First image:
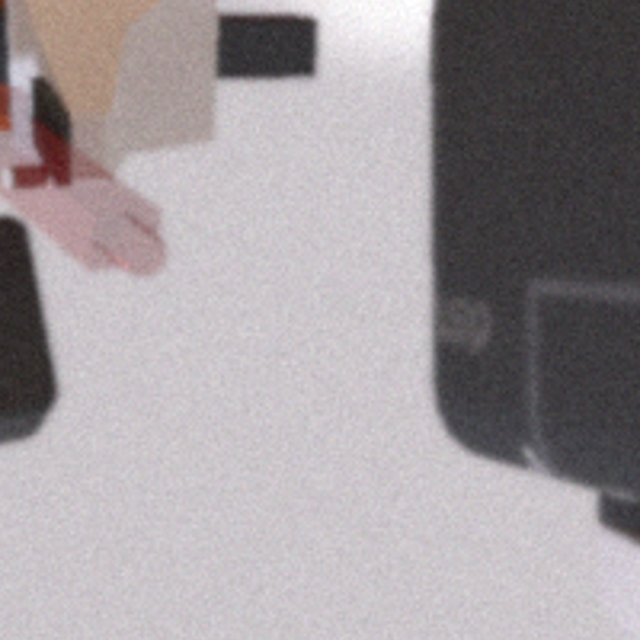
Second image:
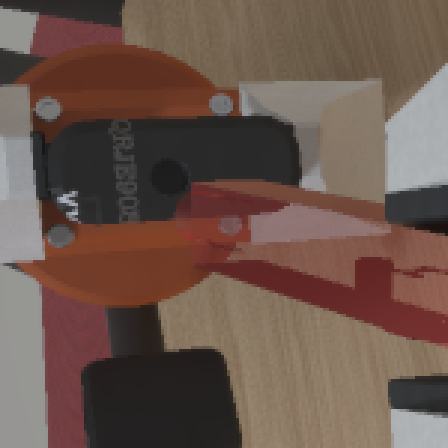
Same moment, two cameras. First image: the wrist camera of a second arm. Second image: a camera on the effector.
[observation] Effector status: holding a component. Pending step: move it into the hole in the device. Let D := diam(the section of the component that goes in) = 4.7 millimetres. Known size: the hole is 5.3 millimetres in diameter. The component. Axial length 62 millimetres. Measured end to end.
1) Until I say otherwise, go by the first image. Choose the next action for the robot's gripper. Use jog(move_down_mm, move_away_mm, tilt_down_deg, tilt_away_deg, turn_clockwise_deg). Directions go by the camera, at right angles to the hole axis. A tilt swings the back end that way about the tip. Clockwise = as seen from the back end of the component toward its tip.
jog(-4.5, 4.3, 19, 10, 0)
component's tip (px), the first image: (147, 257)
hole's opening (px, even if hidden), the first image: (496, 223)
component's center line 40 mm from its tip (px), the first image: (3, 144)
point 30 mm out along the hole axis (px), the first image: (312, 220)
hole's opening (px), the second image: (170, 177)
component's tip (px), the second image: (197, 214)
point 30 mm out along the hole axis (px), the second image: (196, 171)
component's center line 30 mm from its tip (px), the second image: (396, 265)
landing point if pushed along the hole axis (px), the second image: (143, 210)
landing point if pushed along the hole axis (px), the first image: (439, 284)

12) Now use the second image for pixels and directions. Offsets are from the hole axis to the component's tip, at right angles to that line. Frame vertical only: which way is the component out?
Toward the bottom

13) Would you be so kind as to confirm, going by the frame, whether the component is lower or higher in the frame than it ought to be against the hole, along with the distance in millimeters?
Lower, 4.9 mm
